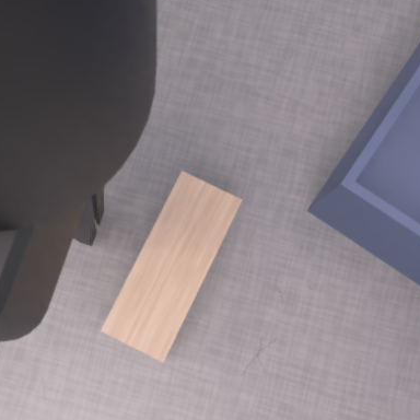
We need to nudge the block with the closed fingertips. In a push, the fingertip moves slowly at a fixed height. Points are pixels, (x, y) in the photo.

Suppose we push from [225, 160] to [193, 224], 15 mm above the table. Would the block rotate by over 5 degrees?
No.

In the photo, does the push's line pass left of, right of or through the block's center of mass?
Through it

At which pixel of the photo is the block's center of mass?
[171, 267]

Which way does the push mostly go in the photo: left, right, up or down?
down
